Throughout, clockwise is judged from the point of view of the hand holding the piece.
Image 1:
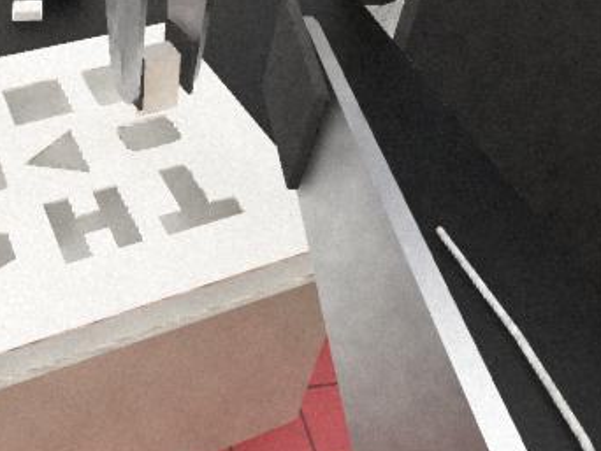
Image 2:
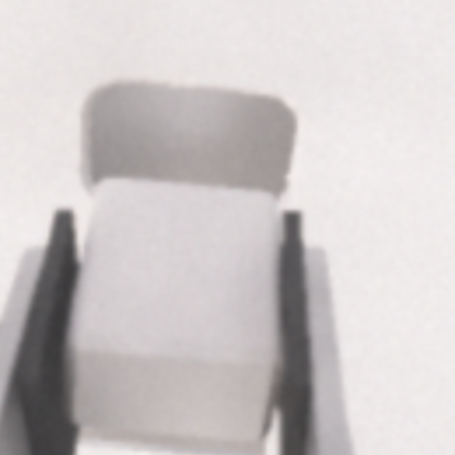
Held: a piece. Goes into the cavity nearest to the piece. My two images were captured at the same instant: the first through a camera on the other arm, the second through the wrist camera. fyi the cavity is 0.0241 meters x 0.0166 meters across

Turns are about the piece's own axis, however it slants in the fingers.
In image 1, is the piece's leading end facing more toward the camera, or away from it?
away

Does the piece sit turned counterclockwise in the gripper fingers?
no

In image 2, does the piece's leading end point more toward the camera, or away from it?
away
